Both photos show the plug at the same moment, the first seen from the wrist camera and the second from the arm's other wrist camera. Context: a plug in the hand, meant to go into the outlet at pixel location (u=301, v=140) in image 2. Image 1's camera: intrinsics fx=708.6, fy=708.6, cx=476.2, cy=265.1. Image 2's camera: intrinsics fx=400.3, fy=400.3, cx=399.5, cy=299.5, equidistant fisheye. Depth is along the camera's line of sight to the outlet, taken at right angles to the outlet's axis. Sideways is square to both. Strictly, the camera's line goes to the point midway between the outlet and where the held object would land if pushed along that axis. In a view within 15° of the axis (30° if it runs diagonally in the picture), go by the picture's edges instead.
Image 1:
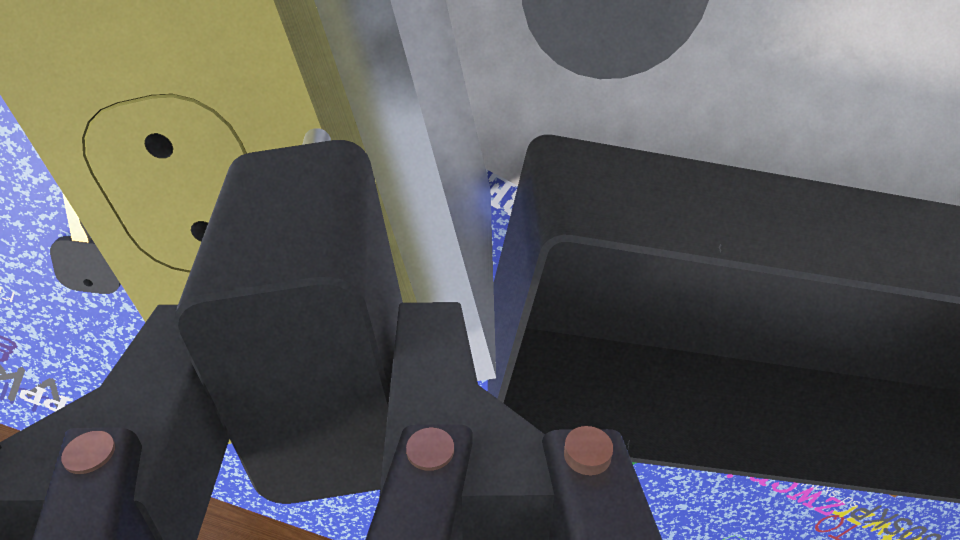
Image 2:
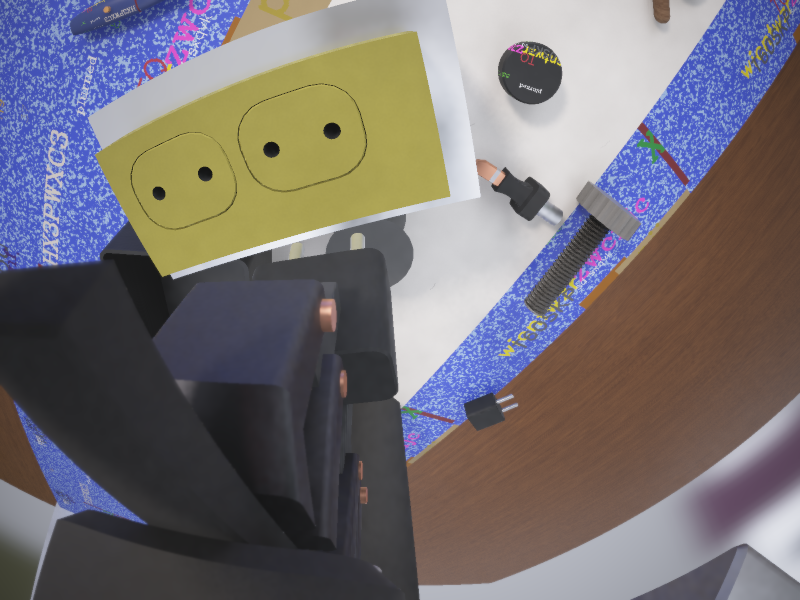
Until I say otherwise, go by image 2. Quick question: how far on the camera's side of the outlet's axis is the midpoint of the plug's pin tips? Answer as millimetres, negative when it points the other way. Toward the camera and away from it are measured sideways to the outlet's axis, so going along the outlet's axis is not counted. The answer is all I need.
-26.7
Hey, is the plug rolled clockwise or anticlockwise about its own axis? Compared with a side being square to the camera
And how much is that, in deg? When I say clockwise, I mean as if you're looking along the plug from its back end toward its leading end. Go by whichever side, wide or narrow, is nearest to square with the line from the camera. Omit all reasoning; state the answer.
Anticlockwise, 19 deg
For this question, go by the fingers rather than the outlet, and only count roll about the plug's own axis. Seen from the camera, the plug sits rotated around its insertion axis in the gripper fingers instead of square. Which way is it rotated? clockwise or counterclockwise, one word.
counterclockwise
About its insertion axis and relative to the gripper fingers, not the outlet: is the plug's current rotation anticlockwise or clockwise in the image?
anticlockwise
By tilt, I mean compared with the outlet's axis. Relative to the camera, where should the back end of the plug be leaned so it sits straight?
Toward the camera
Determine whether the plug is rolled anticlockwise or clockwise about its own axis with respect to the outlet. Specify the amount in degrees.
Clockwise, 6 deg
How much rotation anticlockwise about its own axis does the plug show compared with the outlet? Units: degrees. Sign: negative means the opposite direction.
-6
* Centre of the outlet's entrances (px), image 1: (182, 190)
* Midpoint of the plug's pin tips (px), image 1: (331, 188)
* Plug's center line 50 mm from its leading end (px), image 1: (304, 399)
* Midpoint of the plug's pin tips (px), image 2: (327, 242)
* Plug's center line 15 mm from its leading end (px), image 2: (323, 274)
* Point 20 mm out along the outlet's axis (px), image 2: (290, 162)
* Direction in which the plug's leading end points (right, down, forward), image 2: [-0.07, -0.70, 0.71]
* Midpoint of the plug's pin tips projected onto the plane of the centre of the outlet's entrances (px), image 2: (329, 228)
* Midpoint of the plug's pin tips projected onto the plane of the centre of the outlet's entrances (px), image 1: (339, 164)
